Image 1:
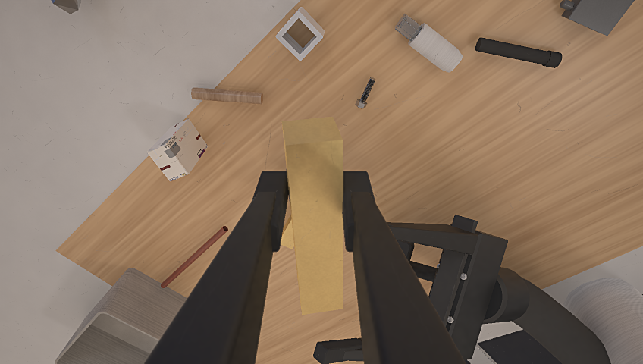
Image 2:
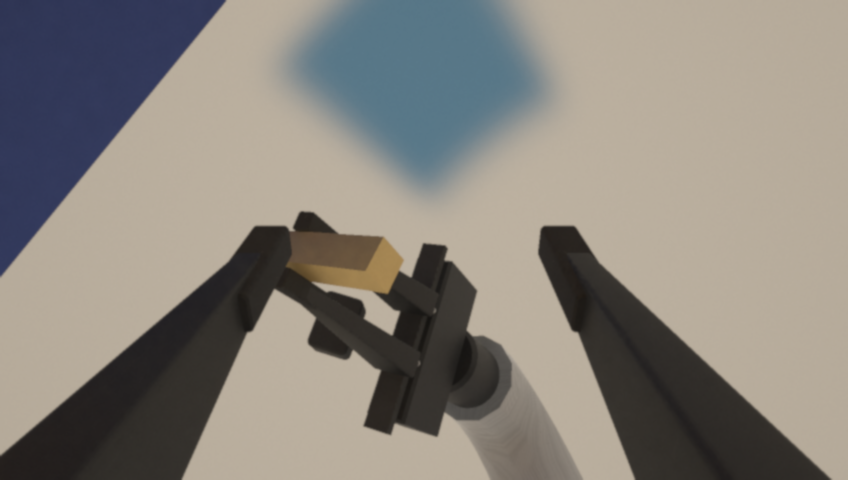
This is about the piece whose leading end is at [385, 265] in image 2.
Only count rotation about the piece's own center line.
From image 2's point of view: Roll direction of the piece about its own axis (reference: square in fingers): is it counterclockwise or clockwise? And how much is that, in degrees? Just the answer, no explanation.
clockwise, 9 degrees
